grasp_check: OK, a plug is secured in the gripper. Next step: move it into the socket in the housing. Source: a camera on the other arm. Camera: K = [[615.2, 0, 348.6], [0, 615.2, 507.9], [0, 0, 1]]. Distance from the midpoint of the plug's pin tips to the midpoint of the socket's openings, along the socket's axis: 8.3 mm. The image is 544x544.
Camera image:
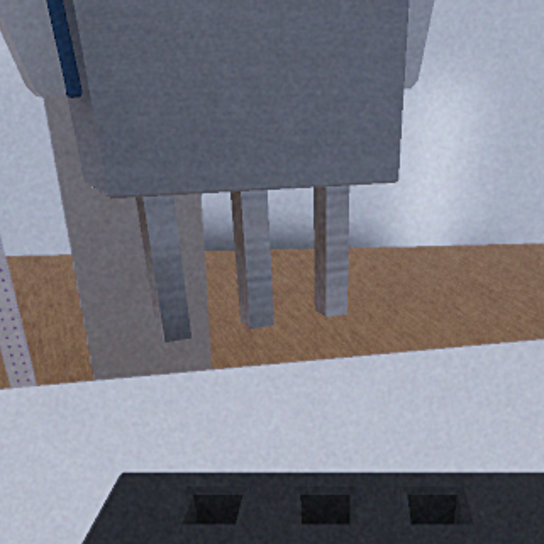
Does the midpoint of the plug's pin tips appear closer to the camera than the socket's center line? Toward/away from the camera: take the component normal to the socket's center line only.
No
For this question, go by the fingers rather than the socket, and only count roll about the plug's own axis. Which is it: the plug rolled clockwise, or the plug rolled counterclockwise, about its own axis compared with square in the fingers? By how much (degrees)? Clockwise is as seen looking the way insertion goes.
0.8 degrees clockwise
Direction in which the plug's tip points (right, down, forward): [-0.02, 0.82, 0.57]
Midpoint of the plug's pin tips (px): x=257, y=323
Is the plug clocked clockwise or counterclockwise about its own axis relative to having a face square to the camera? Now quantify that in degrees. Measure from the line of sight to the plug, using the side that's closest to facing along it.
22.2 degrees counterclockwise
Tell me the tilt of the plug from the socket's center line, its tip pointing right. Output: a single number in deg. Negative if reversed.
-1.3
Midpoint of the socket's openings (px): x=324, y=504
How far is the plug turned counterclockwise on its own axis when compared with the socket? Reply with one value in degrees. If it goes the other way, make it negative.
30.3
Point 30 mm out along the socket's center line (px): x=315, y=195
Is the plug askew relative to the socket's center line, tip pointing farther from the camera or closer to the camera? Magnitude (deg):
1.5 degrees closer
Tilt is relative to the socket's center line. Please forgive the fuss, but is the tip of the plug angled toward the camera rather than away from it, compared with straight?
Yes
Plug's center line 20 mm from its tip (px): x=246, y=163
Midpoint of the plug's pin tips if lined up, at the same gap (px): x=322, y=437
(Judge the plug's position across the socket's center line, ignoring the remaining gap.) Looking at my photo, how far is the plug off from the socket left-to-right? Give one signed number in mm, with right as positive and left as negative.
-7 mm
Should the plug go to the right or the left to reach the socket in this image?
The right
